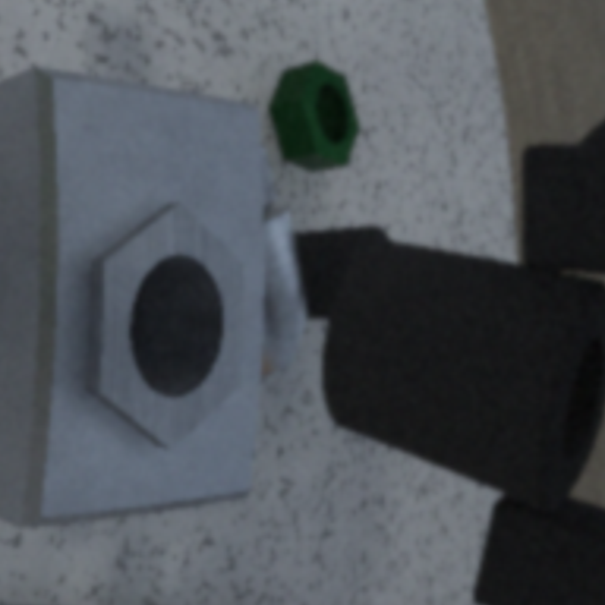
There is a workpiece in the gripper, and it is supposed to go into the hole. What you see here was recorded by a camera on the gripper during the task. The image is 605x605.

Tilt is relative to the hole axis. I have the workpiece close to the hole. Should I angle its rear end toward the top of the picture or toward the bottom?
Top
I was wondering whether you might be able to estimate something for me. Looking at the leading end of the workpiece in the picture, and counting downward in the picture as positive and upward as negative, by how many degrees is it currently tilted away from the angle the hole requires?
-10°
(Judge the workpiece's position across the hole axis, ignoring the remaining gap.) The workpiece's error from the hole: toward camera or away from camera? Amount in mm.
Toward camera, 6 mm.
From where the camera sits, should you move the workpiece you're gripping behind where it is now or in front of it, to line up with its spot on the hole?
Behind
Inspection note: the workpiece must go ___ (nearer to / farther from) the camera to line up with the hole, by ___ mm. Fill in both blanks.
Farther from, 6 mm
